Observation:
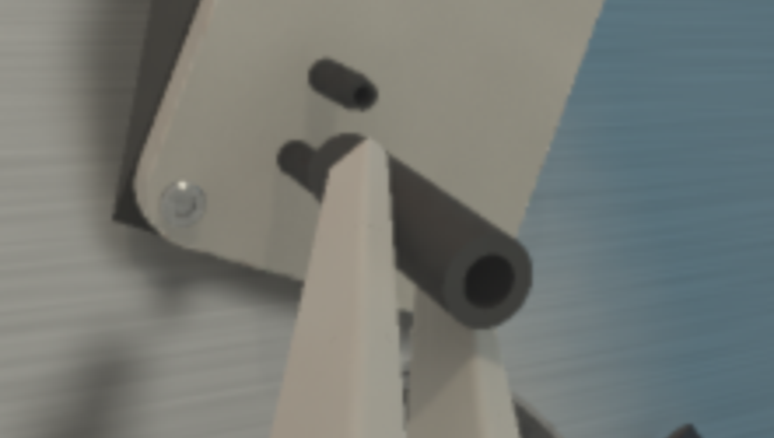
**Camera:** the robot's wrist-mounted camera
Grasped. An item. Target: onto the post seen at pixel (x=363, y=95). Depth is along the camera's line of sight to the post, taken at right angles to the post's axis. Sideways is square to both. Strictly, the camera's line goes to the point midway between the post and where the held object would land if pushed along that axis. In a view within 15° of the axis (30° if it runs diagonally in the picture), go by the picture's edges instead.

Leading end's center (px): [344, 171]
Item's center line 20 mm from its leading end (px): [412, 223]
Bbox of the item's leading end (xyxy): [306, 132, 381, 209]
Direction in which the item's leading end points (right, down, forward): [-0.40, -0.15, 0.90]
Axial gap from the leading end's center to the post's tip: 9 mm
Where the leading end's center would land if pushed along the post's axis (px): [319, 154]

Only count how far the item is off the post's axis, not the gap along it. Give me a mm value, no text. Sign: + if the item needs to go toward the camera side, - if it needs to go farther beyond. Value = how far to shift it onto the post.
-1

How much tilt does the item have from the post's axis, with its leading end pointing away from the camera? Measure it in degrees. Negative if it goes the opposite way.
-2

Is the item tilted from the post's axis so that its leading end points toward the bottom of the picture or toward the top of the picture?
Up

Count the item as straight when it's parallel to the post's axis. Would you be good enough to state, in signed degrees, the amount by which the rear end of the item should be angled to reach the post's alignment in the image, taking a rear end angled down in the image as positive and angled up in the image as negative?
-2°
